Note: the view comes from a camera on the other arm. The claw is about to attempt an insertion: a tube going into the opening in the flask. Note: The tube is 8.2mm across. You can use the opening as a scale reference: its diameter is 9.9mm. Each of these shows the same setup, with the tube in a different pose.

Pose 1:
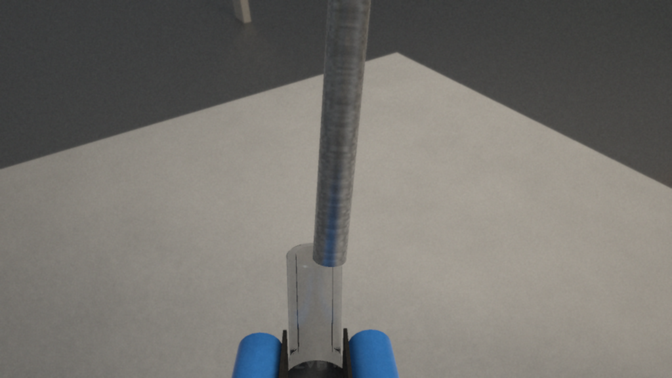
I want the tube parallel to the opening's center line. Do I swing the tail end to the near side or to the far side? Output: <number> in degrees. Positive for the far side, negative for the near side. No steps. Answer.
5
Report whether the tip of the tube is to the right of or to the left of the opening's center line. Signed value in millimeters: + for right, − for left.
3.8
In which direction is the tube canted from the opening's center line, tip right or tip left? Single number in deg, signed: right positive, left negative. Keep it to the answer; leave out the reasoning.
-4
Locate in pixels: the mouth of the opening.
[314, 253]
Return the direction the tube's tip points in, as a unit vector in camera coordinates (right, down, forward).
[-0.07, 0.93, 0.36]

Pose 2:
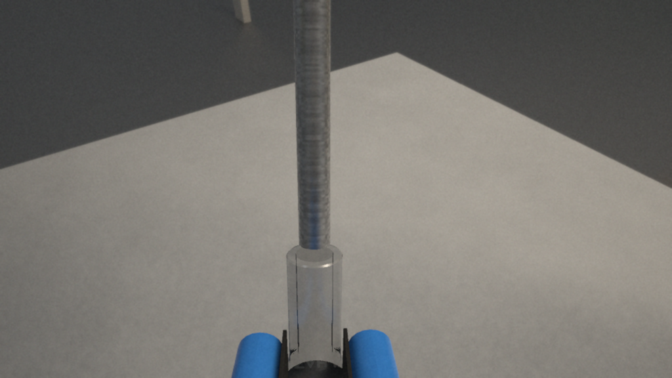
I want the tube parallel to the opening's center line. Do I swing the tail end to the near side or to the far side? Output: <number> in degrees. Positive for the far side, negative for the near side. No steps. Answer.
0
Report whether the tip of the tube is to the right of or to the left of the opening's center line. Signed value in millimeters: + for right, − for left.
0.1
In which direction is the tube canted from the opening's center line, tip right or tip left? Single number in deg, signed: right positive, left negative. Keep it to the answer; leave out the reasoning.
0
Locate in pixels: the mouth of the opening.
[314, 253]
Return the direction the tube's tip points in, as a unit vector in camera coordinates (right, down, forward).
[0.00, 0.96, 0.29]

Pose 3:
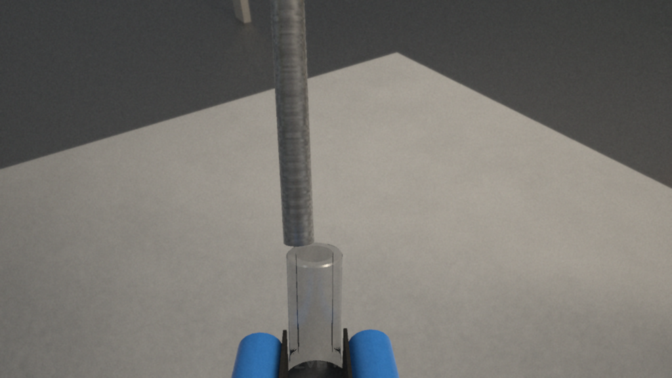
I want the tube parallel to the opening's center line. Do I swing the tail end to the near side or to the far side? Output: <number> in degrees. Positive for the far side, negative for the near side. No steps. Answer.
-7
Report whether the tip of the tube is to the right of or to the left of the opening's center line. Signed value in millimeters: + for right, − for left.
-4.1
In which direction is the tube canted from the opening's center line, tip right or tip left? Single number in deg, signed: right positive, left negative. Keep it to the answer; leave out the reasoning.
2
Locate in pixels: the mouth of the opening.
[314, 253]
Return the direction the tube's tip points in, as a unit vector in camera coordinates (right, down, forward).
[0.03, 0.98, 0.18]

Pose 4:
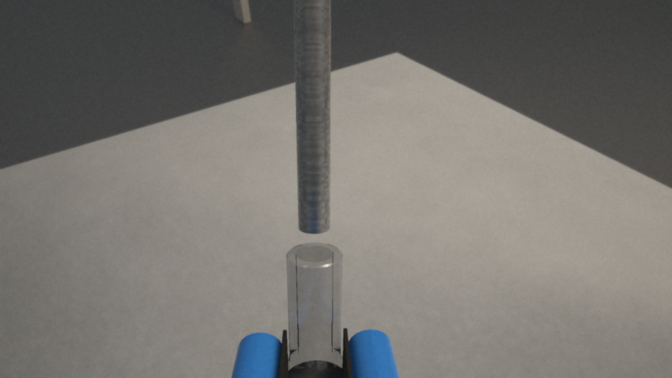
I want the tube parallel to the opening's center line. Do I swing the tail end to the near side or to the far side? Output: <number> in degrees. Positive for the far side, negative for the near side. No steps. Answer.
0
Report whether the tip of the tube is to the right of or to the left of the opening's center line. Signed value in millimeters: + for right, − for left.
0.0
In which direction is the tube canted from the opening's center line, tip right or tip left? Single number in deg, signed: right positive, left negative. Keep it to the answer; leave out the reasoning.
0
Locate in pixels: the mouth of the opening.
[314, 253]
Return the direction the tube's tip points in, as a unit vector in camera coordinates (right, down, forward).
[-0.01, 0.96, 0.29]

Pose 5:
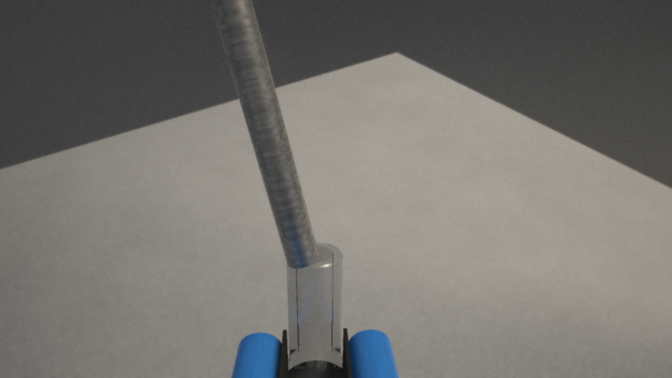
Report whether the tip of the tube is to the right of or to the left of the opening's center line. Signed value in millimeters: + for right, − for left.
-2.8
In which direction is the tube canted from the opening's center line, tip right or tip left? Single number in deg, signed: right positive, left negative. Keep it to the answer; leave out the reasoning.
13
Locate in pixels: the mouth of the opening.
[314, 253]
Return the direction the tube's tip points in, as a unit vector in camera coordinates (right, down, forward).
[0.22, 0.93, 0.28]

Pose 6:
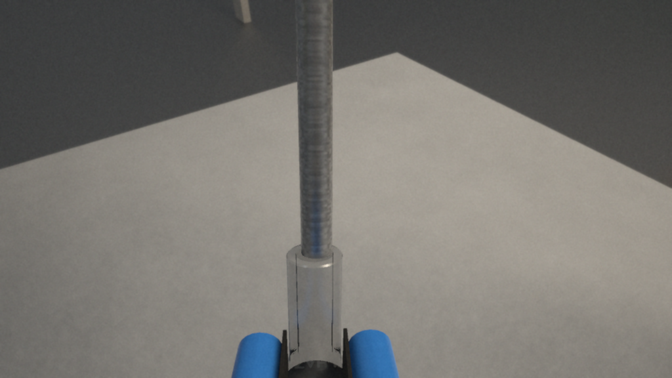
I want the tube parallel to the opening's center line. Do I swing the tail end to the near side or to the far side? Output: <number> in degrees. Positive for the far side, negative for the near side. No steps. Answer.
0
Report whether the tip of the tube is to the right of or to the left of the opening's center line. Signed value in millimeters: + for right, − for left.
0.6
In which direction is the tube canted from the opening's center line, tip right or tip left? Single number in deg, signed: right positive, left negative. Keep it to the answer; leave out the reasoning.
0
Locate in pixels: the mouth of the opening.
[314, 253]
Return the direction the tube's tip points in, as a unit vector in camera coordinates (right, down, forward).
[0.00, 0.96, 0.29]

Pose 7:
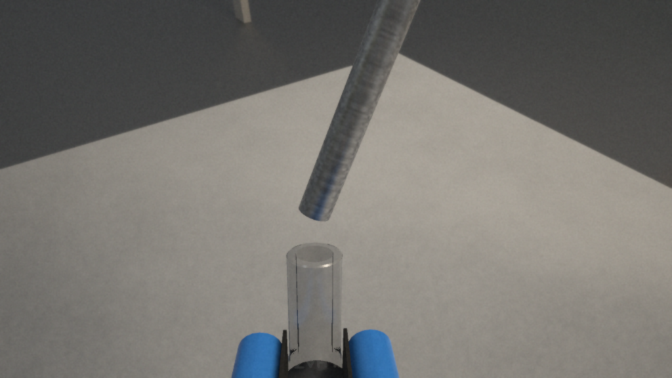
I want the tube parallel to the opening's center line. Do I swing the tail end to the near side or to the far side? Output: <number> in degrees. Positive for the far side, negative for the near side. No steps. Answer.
5
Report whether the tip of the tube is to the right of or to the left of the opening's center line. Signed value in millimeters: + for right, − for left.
0.0
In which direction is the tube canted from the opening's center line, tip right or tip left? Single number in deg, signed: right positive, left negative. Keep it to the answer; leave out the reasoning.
-20
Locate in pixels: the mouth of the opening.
[314, 253]
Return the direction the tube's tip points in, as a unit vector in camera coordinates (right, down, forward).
[-0.36, 0.87, 0.33]

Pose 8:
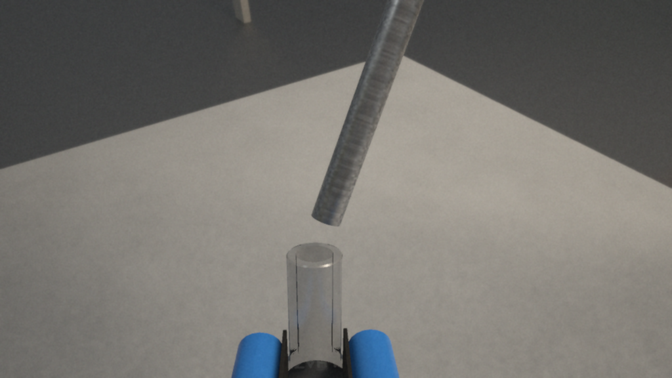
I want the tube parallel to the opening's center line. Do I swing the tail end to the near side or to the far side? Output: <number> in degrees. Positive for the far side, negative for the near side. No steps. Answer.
-5
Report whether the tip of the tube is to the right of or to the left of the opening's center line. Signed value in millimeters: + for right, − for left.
3.0
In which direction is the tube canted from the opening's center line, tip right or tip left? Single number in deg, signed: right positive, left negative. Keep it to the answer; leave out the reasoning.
-19
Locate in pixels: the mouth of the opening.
[314, 253]
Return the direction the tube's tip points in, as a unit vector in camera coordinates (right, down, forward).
[-0.34, 0.92, 0.19]
